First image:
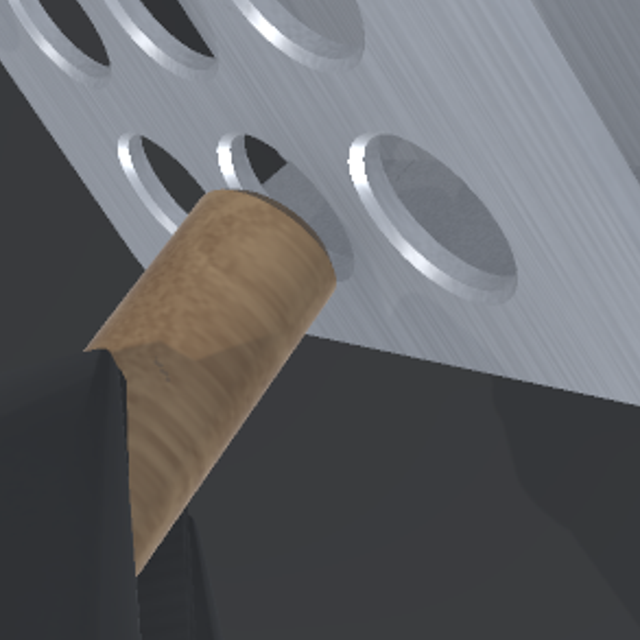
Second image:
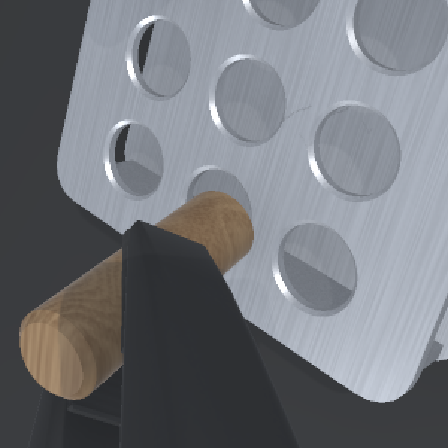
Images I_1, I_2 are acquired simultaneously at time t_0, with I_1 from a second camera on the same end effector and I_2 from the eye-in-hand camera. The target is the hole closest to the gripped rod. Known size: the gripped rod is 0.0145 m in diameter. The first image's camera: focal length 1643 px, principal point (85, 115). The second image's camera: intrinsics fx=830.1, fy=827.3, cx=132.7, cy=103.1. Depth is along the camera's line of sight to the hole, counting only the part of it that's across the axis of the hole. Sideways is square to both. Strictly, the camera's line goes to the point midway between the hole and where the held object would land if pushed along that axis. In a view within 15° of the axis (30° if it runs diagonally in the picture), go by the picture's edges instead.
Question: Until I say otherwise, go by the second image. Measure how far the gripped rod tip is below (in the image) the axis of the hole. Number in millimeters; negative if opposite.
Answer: 3.1
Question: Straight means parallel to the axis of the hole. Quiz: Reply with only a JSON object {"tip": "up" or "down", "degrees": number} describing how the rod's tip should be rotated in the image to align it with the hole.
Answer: {"tip": "down", "degrees": 13}
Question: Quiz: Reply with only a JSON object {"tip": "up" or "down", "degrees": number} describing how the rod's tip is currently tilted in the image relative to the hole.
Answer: {"tip": "up", "degrees": 13}
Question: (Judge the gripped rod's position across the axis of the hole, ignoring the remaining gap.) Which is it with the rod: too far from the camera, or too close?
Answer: Too close to the camera, 4.8 mm.
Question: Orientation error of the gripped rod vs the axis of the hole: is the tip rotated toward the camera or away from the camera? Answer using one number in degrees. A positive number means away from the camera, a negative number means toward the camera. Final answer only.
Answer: 2
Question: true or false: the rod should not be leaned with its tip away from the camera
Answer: true
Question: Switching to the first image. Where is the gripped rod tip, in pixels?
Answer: (273, 235)
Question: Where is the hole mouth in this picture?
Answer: (284, 207)
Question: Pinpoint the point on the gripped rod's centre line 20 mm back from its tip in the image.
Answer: (150, 405)
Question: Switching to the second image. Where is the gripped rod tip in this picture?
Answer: (223, 223)
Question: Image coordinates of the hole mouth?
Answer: (214, 209)
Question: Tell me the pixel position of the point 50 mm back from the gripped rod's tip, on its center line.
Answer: (51, 358)
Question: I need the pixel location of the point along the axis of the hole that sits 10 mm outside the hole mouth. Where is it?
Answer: (182, 218)
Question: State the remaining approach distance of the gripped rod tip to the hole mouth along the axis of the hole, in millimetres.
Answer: 4.8 mm
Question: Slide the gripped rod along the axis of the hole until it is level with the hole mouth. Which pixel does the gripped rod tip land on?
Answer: (237, 218)
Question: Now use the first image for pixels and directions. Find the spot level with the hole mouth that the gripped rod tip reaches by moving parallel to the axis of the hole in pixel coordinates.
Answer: (310, 203)
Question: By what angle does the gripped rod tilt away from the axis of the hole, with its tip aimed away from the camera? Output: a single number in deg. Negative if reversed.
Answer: 7
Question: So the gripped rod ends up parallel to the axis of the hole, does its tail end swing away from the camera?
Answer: yes
